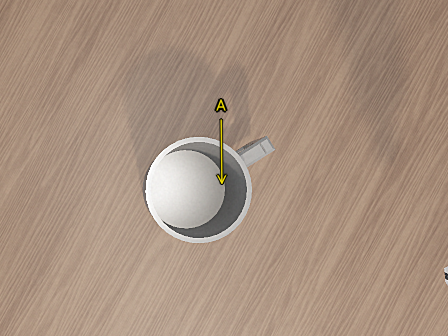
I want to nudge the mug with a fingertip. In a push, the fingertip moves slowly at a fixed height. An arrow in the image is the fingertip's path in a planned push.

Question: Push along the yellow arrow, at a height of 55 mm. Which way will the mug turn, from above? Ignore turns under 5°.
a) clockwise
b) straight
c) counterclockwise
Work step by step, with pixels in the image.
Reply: The push goes from [221, 119] to [221, 183].
In the image, it goes mostly down.
The center of mass is at [196, 185].
The push's line passes right of the center of mass.
Pushing down, right of the center of mass, turns it clockwise.
Answer: a
